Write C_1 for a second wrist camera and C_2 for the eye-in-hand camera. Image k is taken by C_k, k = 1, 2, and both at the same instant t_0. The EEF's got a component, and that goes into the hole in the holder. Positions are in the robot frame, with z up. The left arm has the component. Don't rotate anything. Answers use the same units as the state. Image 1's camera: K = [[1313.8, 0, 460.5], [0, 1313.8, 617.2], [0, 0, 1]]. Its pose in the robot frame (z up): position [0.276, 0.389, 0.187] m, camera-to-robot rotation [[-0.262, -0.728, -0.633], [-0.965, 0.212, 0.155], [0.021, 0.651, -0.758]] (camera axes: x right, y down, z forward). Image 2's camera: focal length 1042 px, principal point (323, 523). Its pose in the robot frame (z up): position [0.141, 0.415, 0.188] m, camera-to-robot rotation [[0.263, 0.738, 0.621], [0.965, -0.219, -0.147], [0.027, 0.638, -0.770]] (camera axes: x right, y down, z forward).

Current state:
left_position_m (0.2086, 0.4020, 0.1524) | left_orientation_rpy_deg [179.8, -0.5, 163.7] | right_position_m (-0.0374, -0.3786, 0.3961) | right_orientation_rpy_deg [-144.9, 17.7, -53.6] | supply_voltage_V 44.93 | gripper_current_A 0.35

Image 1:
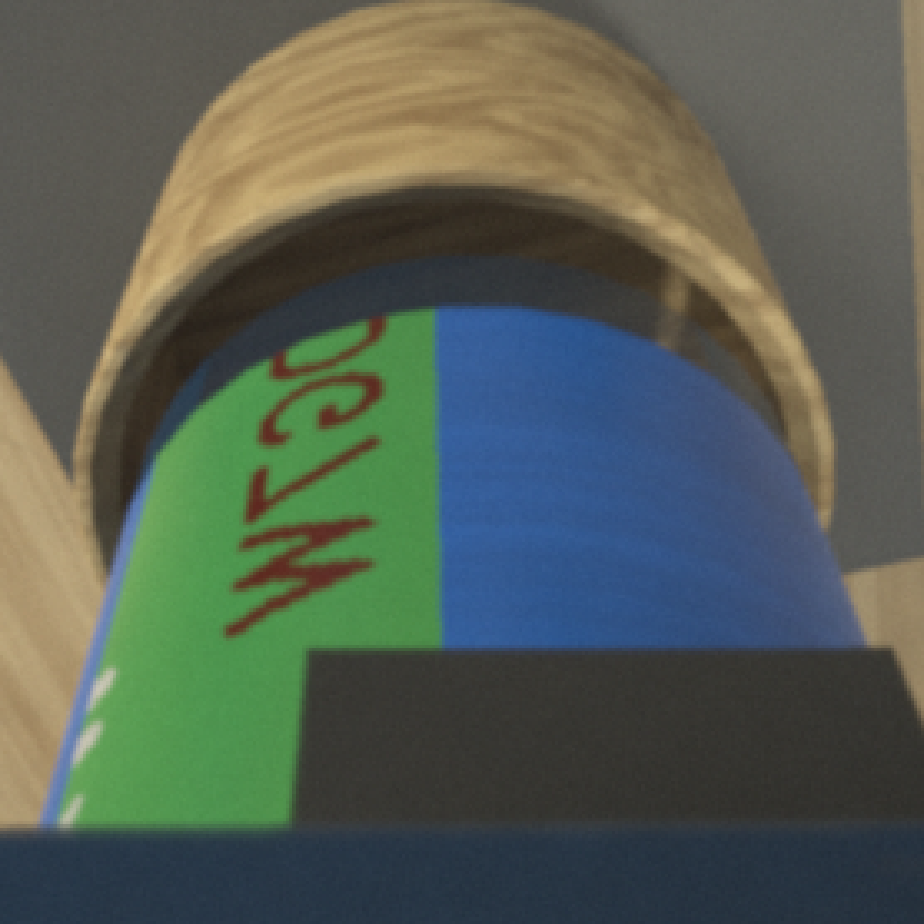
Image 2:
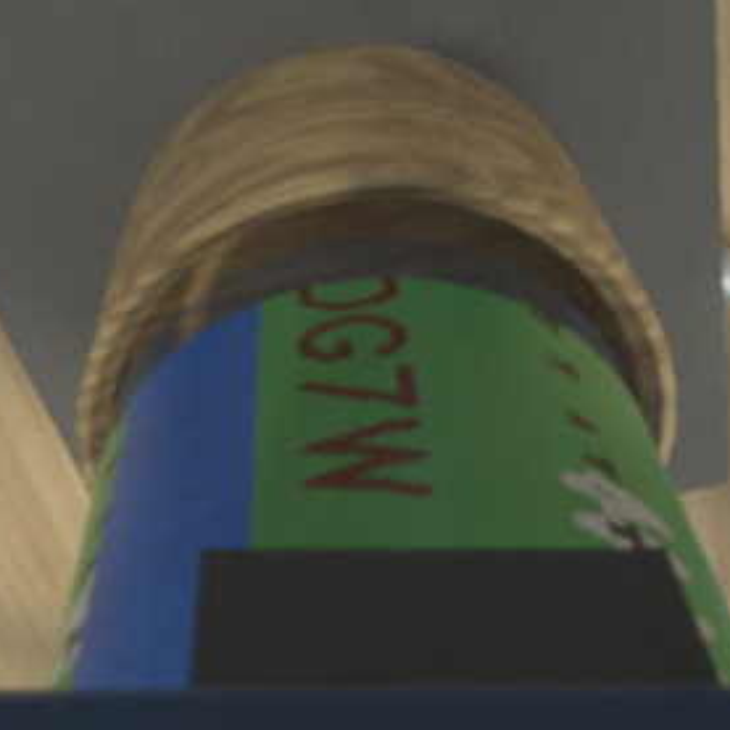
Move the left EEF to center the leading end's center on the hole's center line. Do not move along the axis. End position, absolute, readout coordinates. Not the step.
(0.2092, 0.4028, 0.1524)
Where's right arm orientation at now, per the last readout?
[-144.9, 17.7, -53.6]
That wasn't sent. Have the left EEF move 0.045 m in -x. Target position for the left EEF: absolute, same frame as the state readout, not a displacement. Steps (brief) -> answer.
Now at (0.2086, 0.4020, 0.1524)
Move by (-0.0450, 0.0000, 0.0000)
x: 0.2086 - 0.0450 = 0.1636
y: 0.4020 + 0.0000 = 0.4020
z: 0.1524 + 0.0000 = 0.1524
=> (0.1636, 0.4020, 0.1524)
